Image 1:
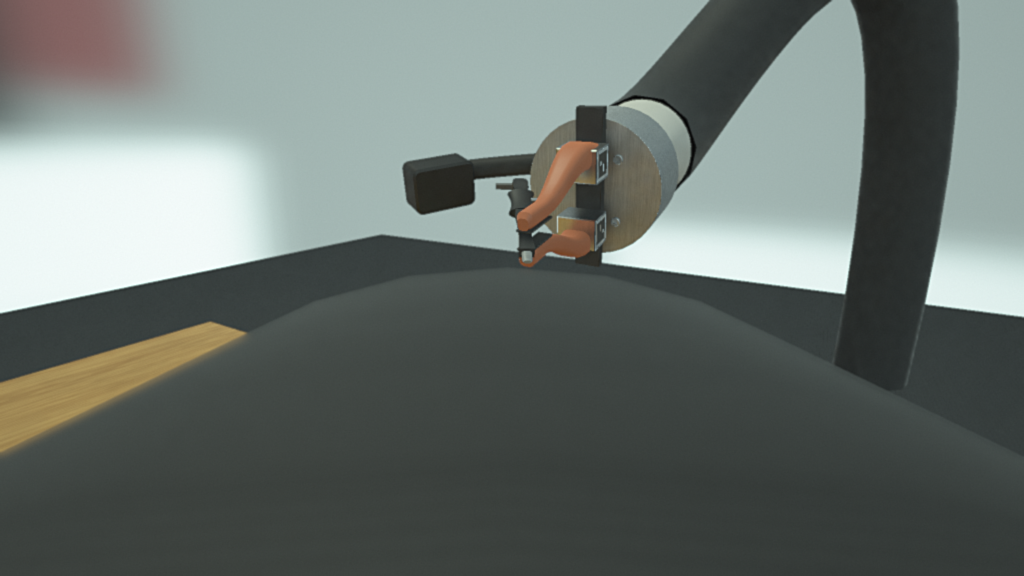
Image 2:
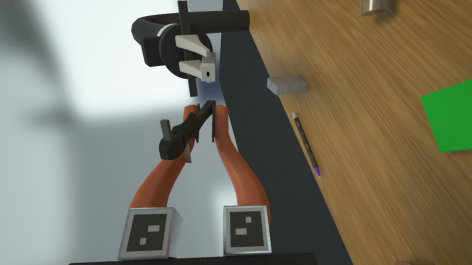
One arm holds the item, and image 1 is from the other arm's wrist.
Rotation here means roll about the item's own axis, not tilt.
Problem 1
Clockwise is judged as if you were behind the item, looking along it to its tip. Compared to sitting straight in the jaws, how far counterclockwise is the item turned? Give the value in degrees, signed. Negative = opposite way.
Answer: 4
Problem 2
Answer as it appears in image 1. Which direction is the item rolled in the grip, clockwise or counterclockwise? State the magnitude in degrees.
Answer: 4 degrees clockwise
